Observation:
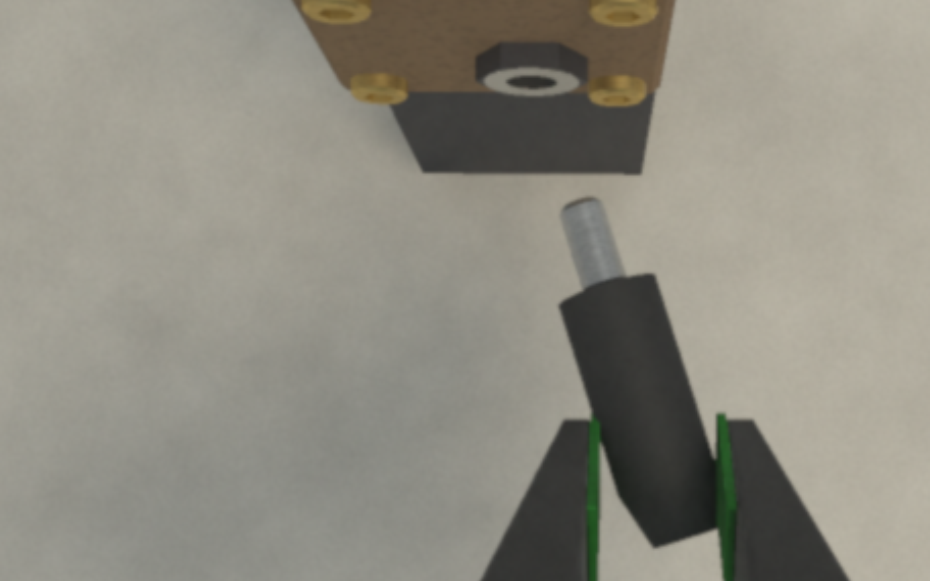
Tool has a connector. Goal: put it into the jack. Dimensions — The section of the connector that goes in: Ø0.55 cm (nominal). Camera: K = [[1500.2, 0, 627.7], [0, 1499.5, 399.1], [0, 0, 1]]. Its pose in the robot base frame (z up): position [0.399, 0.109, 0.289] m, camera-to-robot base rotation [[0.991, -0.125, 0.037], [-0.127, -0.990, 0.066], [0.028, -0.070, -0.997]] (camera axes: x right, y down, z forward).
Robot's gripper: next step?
Swing the connector's back end 17 deg to the left, pivoting on its tip. Move the connector 5.5 mm to the left and 8.3 mm toward the viewer. Then guide it straight in.
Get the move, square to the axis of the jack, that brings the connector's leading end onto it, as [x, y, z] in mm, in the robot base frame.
[-5.3, 0.7, 8.4]
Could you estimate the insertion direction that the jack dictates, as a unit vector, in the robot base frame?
[0.13, 0.99, 0.00]
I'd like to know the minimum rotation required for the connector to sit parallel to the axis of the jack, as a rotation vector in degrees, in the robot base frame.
[2, 0, -17]
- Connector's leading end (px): (579, 202)
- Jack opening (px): (531, 82)
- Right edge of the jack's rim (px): (557, 82)
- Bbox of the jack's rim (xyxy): [505, 74, 557, 89]
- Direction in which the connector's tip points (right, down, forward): [-0.30, -0.95, 0.09]
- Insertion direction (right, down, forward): [0.00, -1.00, 0.07]
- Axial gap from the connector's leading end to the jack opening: 12.0 mm
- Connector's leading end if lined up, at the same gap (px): (531, 187)
